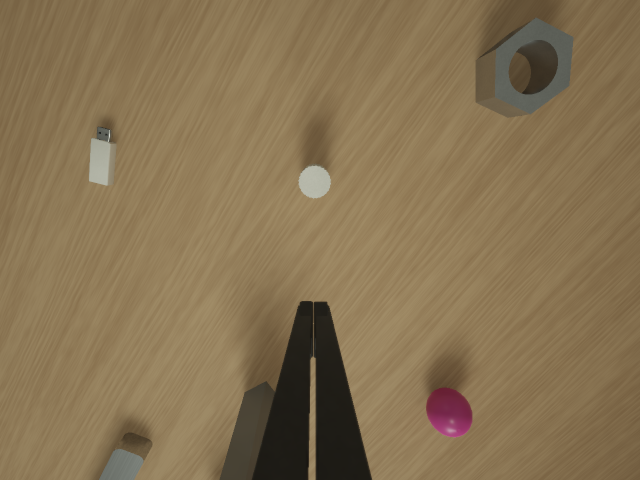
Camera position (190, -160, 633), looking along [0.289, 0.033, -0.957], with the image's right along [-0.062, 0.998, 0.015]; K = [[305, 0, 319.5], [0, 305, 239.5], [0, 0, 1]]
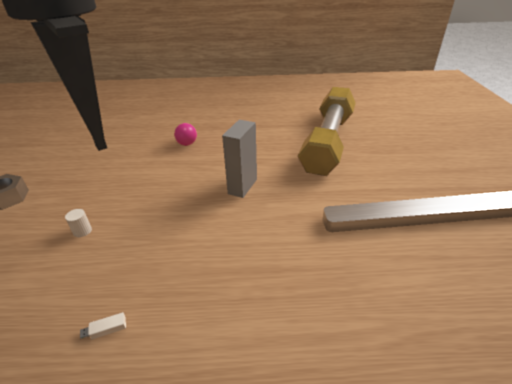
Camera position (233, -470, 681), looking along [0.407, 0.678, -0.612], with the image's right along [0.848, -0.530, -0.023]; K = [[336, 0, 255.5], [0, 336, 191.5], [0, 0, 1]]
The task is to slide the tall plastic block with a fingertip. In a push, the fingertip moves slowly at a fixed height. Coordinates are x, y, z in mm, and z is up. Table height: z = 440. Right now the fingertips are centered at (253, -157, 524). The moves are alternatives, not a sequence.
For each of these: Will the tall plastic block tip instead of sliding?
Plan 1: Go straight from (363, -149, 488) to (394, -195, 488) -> Yes
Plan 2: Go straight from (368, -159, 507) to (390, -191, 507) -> Yes
